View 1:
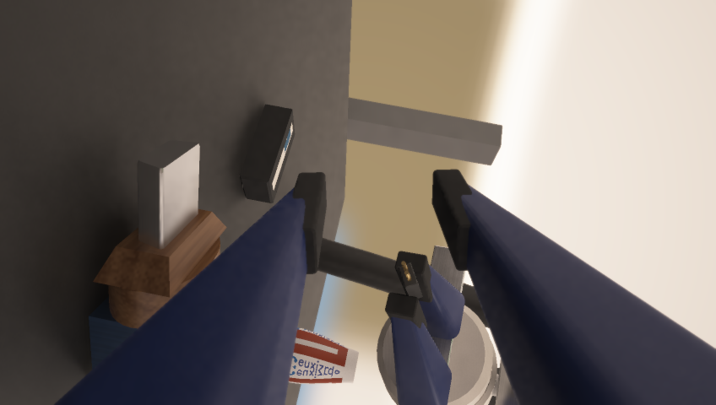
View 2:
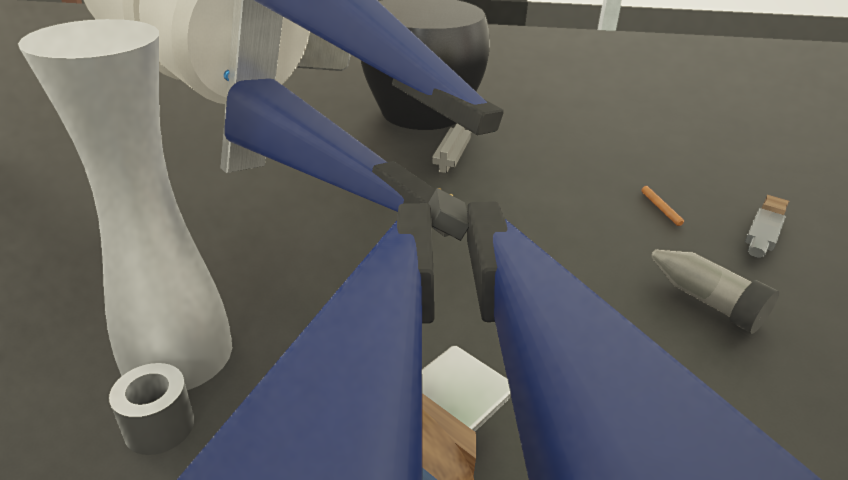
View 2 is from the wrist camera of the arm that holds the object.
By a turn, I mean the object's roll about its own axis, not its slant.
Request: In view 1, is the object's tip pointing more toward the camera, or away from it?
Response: toward
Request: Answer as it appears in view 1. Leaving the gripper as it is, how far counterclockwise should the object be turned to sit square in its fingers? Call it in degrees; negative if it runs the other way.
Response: -30
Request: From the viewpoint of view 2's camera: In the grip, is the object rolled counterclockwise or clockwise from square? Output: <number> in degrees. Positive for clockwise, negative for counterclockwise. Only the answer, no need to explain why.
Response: 30
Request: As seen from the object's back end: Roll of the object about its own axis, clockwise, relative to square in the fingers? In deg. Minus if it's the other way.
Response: 30
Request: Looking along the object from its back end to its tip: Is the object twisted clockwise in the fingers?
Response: yes
